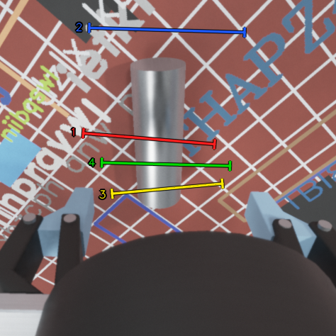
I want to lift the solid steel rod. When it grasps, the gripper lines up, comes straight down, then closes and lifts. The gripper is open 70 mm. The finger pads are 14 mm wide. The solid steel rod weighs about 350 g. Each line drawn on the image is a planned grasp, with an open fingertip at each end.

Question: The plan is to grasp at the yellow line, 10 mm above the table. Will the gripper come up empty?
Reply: No.
